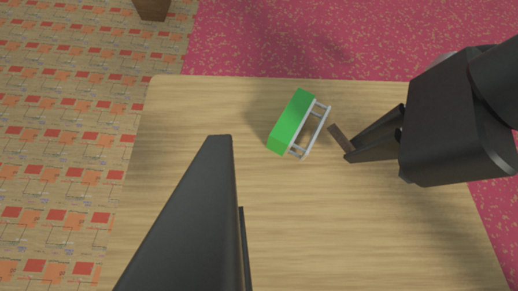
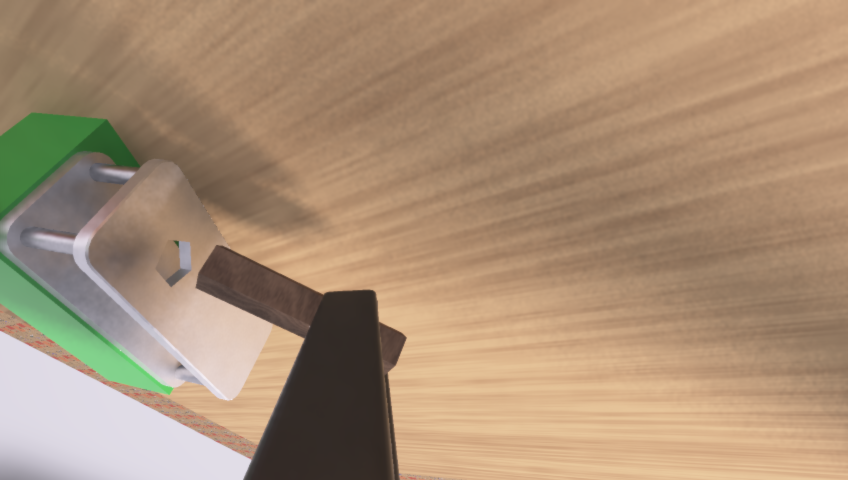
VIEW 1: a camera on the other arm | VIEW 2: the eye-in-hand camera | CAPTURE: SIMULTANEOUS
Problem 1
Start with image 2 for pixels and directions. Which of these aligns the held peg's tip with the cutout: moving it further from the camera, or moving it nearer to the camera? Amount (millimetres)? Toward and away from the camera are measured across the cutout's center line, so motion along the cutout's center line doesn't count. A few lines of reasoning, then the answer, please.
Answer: Image 2: tip at (208, 264), cutout at (175, 261)
Image 1: tip at (330, 126), cutout at (321, 123)
Let g be the gap along the axis, d the offset away from image 2's camera, and s the offset downward in image 2
s ≈ -0.8 mm
In image 2 it looks 7.6 mm out along the axis: 0.76 g + 0.64 d = 7.6
In image 1 it looks -2.5 mm across the axis (down is positive): 1.0 d - 0.05 s = -2.5
Solving: g = 12.1 mm, d = -2.5 mm
Answer: further, 2.5 mm
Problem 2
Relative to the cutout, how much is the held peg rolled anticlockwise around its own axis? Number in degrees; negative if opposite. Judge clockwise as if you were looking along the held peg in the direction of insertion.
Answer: -4
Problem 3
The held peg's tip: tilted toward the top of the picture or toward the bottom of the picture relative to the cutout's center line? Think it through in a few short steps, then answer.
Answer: Tip at (208, 264)
50 mm back along its center line: (379, 345)
If it were straight, that would be at (391, 294)
The difference has a component of 56.7 px toward the bottom of the picture
At about 3.94 px/mm, that's 56.7 / 3.94 = 14.4 mm
Its back end leans asin(14.4 / 50) = 17° that way, so its tip points toward the top of the picture
Answer: up
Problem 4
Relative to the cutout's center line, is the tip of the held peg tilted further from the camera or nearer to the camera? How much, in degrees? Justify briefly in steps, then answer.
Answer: If it were straight, the held peg would be seen about 53° from end-on
It's seen about 80° from end-on
Its back end leans 80 - 53 = 27° further from the camera, so its tip points nearer to the camera
Answer: nearer, 27°
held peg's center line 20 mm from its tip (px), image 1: (339, 137)
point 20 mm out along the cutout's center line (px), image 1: (334, 130)
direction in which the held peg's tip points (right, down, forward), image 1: [-0.49, -0.81, 0.33]
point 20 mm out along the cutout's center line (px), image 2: (240, 272)
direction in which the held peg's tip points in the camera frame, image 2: [-0.87, -0.46, -0.18]
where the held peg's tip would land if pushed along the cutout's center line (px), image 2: (169, 257)
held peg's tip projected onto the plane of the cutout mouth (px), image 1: (322, 122)
